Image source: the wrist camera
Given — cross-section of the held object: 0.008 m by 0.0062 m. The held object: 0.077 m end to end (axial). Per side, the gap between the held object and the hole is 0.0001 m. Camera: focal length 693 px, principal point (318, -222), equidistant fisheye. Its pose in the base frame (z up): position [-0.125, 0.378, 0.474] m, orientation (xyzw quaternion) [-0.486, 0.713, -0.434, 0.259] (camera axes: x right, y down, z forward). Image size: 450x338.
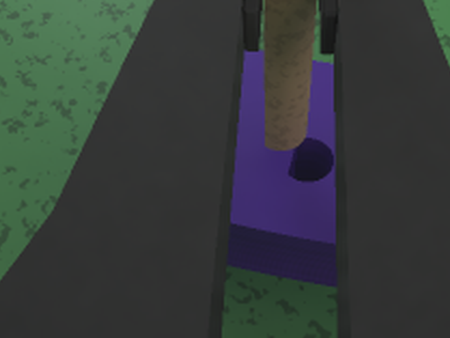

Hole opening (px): (307, 159)
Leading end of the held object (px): (280, 129)
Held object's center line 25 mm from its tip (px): (283, 26)
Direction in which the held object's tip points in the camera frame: [-0.05, 0.87, 0.49]
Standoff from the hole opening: 4.8 mm
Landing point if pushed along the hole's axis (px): (280, 144)
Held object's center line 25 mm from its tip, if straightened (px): (283, 26)
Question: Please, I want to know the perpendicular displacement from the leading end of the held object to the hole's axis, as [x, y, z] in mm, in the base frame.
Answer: [-4.2, -2.9, 0.0]
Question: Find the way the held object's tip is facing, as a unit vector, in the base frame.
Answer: [0.00, 0.00, -1.00]
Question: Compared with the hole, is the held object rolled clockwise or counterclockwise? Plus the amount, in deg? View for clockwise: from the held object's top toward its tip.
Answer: Counterclockwise, 11 degrees
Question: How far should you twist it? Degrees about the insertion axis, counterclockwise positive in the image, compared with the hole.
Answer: -11
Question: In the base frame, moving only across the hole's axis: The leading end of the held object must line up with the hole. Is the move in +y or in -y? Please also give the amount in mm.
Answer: -y, 2.9 mm
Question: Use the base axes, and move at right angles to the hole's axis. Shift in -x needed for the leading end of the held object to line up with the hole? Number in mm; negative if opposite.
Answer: +4.2
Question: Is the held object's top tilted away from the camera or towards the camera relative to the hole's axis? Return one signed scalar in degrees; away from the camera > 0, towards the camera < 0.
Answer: 0
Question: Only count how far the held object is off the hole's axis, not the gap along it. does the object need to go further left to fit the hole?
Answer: no
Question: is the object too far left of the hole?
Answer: yes
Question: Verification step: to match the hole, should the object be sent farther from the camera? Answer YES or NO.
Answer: NO
